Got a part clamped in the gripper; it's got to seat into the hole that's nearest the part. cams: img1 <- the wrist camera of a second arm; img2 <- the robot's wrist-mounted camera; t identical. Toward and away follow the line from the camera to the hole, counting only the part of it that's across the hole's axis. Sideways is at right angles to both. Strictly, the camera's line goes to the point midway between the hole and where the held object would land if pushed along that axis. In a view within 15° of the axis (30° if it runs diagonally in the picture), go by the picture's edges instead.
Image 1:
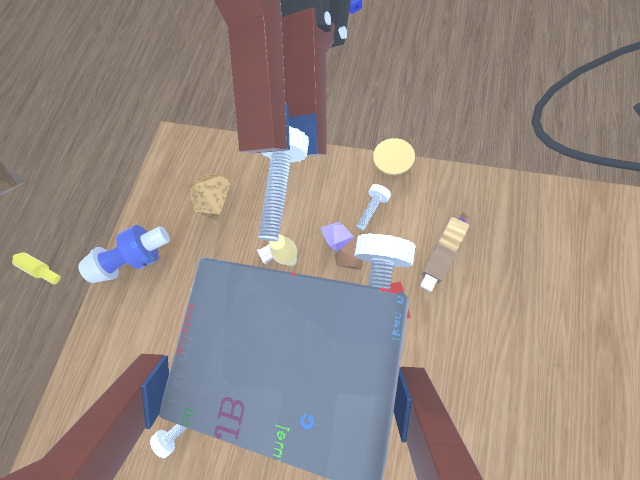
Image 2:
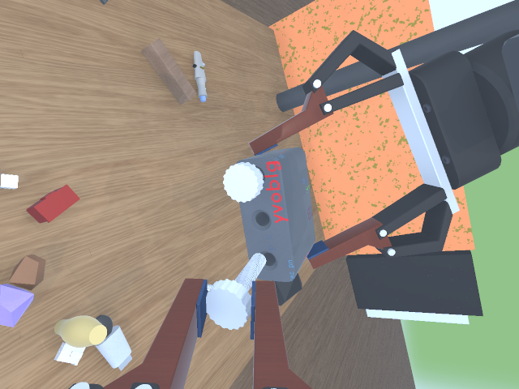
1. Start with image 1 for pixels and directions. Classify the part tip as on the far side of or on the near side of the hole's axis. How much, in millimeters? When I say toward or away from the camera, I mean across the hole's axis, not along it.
Near side, 3.9 mm

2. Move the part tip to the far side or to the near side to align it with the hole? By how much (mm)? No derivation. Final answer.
Far side, 3.9 mm

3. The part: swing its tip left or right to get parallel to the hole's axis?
Left

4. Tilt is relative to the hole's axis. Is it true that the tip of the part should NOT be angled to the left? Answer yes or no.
no
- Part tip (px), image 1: (268,239)
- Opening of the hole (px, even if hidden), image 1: (246,268)
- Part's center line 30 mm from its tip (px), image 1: (280,162)
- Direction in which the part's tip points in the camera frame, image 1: [-0.13, 0.98, -0.15]
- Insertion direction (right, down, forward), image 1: [-0.19, 0.96, -0.19]
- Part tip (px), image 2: (259,259)
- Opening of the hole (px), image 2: (267,260)
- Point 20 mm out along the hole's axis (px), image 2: (252,278)
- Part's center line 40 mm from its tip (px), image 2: (225,308)
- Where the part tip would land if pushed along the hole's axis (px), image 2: (267,250)
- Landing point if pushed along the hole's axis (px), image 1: (261,270)

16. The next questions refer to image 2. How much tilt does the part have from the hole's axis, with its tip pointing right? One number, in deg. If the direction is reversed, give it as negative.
-4.2
